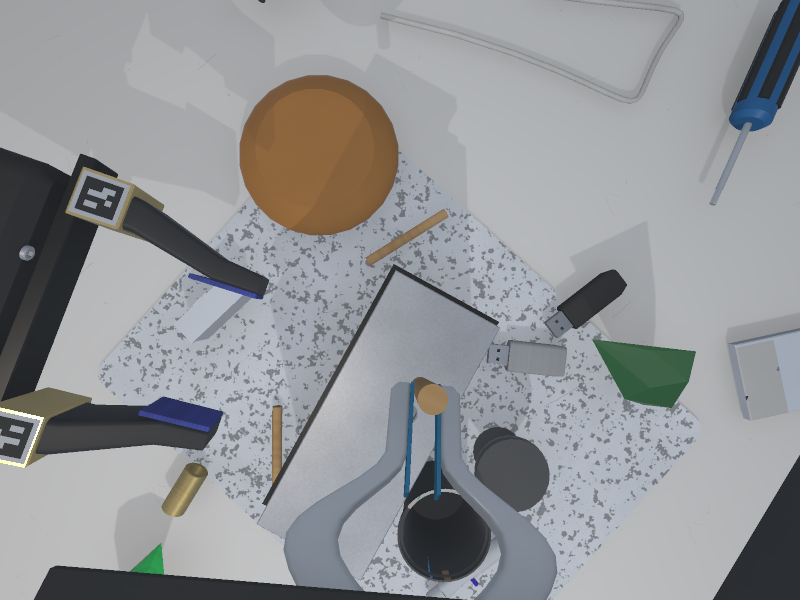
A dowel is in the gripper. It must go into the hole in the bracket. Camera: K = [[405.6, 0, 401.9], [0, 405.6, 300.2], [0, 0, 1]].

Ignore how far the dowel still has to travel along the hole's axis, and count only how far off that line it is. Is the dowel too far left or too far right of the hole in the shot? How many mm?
Right, 4 mm

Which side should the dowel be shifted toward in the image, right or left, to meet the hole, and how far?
Left, 4 mm

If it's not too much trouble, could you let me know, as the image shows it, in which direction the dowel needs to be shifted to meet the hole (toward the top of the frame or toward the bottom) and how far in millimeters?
Toward the bottom of the frame, 17 mm

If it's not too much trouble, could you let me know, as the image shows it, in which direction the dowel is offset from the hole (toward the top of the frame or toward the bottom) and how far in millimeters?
Toward the top of the frame, 17 mm

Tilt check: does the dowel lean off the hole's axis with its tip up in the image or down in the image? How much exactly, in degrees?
Down, 9.6 degrees

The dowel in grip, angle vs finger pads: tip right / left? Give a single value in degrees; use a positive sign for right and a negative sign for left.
1.6

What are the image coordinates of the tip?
(420, 385)

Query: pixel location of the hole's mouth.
(407, 413)

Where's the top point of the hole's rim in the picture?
(407, 404)

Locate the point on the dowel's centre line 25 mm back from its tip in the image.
(424, 390)

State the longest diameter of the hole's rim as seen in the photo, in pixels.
18 px

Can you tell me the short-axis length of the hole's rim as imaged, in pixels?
18 px

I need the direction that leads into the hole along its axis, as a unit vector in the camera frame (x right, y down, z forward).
[0.00, -0.01, 1.00]

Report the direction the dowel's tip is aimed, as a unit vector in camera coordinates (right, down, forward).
[0.00, 0.16, 0.99]

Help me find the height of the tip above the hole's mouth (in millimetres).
28 mm

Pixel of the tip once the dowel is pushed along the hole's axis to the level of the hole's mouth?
(416, 370)

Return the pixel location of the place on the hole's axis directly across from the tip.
(408, 438)
